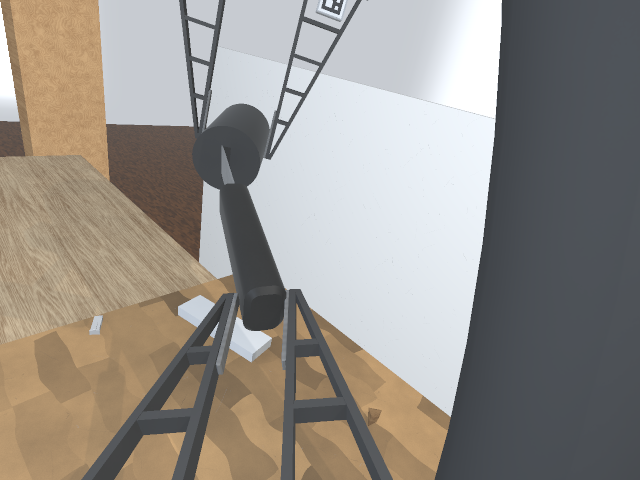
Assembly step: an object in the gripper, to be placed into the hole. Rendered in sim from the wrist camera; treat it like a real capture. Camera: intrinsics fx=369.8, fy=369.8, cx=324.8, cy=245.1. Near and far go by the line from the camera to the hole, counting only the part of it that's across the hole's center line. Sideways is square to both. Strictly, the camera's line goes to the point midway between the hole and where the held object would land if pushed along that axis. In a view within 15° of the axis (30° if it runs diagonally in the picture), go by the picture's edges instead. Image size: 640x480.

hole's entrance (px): (225, 163)
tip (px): (221, 158)
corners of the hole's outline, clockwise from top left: (223, 146), (230, 147), (228, 179), (220, 178)
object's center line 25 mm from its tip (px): (226, 174)
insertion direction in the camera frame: [-0.05, -0.50, 0.86]
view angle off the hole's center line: 21°
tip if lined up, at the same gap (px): (224, 165)
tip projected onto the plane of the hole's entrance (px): (223, 156)
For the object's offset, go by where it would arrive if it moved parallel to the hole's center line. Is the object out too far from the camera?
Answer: No
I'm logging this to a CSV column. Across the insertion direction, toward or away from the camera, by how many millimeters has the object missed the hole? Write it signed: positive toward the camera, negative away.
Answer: 3.2
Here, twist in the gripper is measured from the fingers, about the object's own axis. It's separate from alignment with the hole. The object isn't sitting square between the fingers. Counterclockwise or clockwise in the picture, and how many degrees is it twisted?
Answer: Clockwise, 11°
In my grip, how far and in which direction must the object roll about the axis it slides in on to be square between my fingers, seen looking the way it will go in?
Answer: 11° counterclockwise
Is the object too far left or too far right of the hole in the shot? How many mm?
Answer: Left, 3.6 mm
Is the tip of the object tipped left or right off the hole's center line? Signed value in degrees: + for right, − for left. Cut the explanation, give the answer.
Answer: -16
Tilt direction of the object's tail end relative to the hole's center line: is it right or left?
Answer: right
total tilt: 17°
